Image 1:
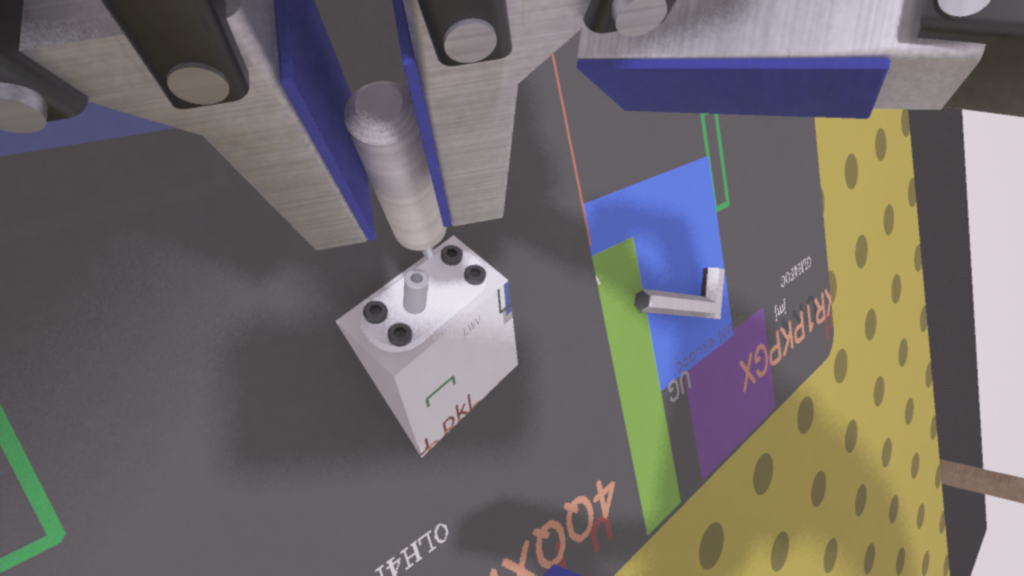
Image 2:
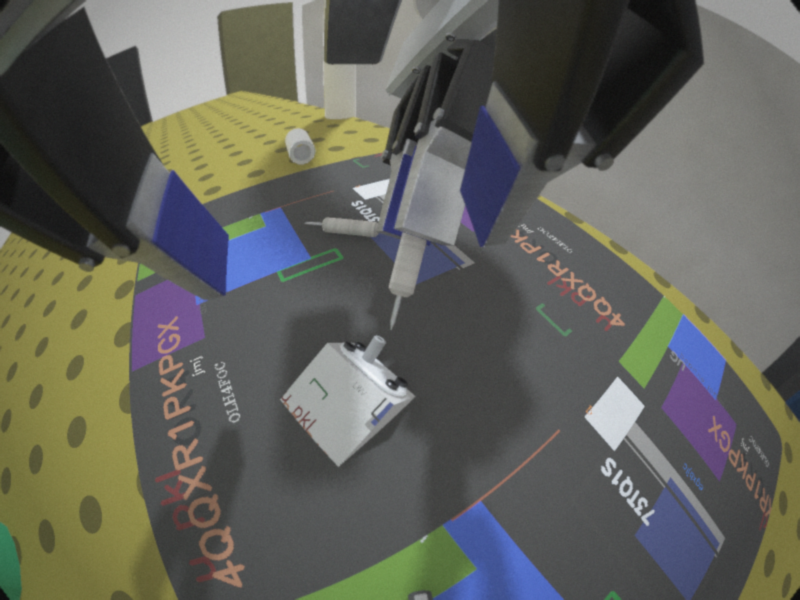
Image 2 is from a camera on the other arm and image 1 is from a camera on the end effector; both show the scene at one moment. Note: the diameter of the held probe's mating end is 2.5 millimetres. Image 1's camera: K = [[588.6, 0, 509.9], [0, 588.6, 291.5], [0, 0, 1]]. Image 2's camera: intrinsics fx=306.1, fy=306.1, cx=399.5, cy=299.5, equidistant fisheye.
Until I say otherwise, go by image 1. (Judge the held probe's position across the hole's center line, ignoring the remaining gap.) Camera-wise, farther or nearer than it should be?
Farther
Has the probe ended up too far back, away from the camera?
Yes
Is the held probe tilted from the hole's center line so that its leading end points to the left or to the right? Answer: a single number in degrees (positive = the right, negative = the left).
+10
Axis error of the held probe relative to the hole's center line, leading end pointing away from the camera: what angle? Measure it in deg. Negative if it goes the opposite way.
+16
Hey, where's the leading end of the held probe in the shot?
[430, 258]
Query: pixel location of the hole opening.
[416, 277]
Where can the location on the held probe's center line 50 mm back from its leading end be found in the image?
[385, 123]
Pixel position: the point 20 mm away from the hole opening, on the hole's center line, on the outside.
[421, 220]
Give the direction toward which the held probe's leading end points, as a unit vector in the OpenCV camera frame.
[0.00, 0.33, 0.95]
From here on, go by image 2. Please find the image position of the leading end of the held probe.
[390, 329]
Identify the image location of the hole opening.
[380, 338]
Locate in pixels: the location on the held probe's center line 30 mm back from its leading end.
[408, 259]
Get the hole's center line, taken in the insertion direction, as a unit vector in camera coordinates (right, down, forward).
[-0.52, 0.84, 0.15]
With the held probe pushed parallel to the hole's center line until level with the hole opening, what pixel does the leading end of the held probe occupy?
[382, 342]
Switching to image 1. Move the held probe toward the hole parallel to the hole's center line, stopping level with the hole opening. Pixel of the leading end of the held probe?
[429, 275]
